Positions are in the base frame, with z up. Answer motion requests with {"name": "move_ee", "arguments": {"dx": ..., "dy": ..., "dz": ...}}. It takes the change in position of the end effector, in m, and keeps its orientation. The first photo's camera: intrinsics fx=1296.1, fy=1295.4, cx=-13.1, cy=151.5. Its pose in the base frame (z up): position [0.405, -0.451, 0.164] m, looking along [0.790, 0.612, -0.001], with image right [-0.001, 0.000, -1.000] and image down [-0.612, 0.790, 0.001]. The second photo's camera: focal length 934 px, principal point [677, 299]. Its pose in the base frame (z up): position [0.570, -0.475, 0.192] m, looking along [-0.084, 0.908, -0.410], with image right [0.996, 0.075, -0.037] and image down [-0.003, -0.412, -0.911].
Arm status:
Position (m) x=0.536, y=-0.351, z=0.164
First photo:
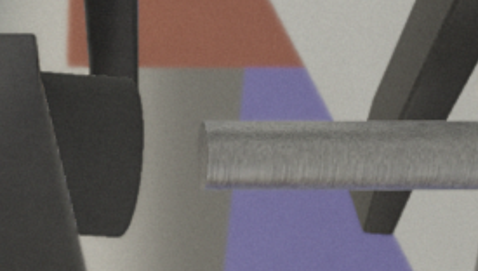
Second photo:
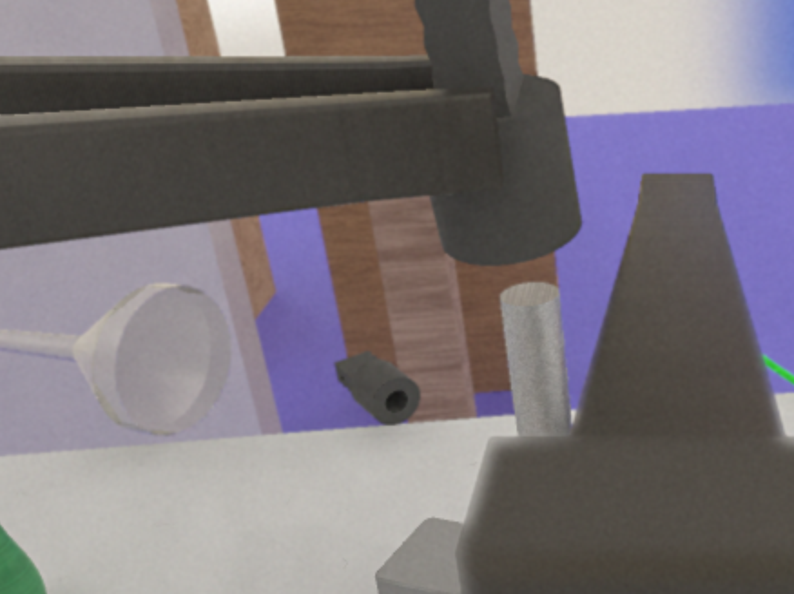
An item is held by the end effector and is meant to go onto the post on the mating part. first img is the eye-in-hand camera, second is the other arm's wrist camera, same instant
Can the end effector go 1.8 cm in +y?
{"name": "move_ee", "arguments": {"dx": 0.000, "dy": 0.018, "dz": 0.000}}

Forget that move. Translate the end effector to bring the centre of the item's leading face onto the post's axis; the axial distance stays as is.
{"name": "move_ee", "arguments": {"dx": 0.001, "dy": 0.001, "dz": 0.000}}
